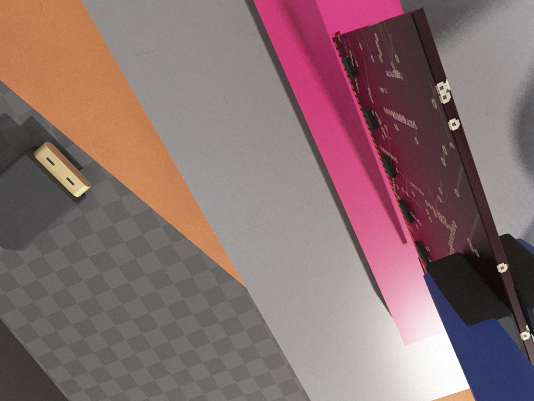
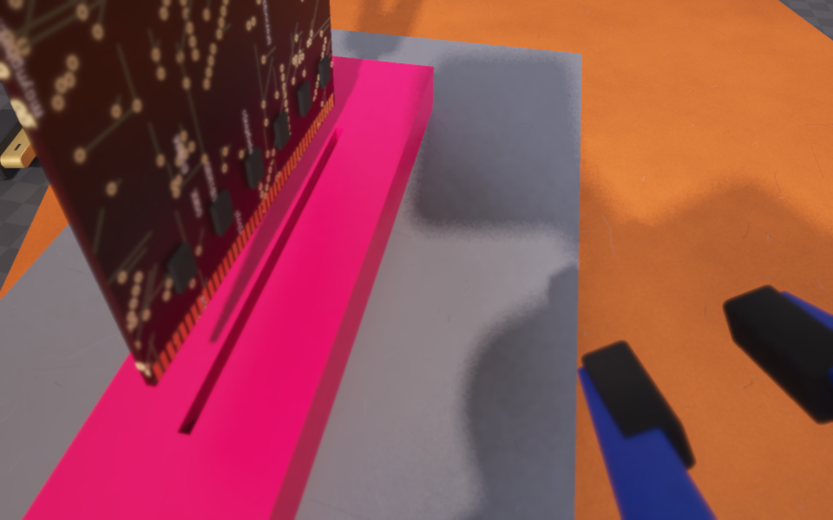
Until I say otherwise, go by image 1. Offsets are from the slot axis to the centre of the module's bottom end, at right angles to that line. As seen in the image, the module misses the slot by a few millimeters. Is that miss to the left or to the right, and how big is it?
To the left, 1.4 mm
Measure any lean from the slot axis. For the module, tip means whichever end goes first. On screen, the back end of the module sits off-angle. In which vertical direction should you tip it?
Down
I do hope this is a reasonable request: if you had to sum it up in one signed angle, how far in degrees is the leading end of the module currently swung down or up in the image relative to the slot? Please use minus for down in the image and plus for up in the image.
-4°
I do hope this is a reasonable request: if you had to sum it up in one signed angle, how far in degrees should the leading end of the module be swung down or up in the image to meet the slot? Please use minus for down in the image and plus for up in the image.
+4°
